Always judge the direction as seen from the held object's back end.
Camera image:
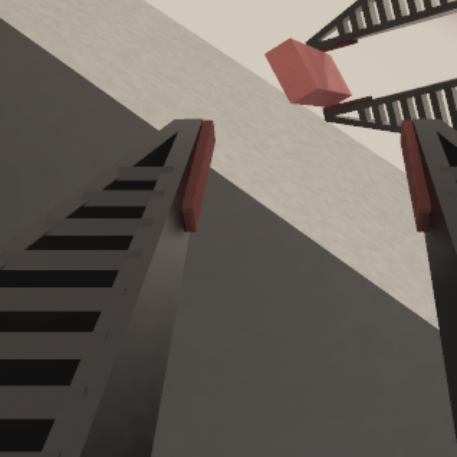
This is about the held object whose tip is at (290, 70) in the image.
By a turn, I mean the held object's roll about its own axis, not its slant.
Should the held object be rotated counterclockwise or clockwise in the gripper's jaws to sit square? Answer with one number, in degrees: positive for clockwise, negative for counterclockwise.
-16
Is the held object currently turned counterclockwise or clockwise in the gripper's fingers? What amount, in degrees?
clockwise, 16 degrees
